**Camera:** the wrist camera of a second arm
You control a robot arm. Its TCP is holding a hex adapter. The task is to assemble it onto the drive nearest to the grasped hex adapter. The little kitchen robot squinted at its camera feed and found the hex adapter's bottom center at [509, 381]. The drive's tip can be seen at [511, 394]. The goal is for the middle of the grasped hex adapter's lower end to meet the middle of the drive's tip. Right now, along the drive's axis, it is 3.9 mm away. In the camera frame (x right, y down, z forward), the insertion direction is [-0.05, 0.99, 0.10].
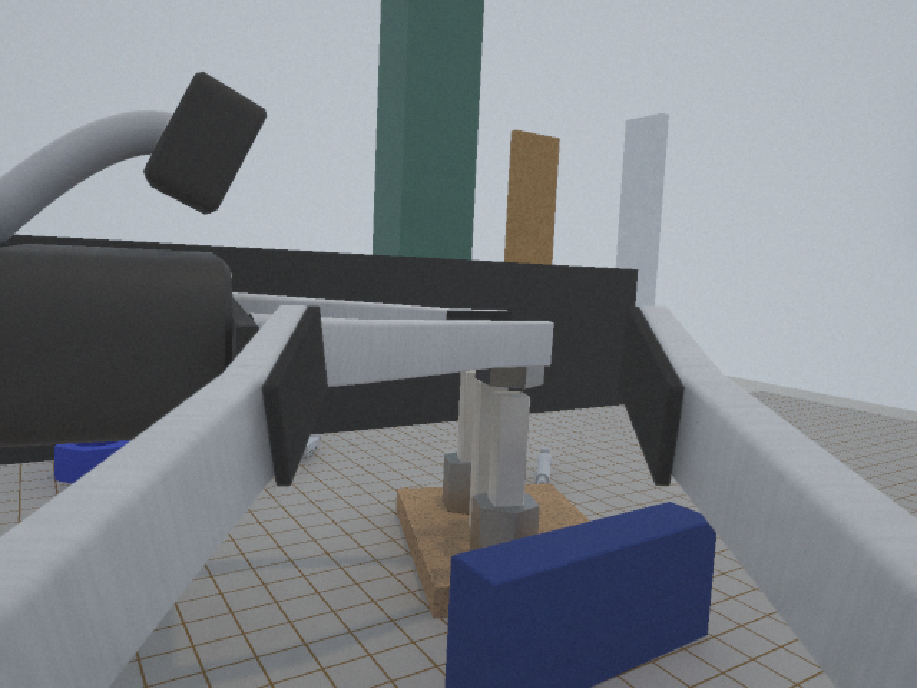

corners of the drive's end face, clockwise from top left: [493, 391], [521, 391], [530, 397], [501, 397]
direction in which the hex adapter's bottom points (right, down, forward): [-0.06, 0.99, 0.13]
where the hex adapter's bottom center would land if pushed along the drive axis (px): [508, 390]

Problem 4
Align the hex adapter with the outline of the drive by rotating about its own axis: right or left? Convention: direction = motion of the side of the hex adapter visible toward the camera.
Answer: left

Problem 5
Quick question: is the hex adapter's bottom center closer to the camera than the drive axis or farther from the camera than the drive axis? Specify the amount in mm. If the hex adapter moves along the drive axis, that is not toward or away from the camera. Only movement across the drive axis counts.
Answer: Hard to tell from this view: somewhere between 5 mm farther and 19 mm farther. A closer look or another angle would help.
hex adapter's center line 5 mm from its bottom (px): [509, 370]
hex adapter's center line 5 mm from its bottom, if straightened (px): [509, 370]

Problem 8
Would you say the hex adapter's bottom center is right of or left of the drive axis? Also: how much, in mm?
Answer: 1 mm left
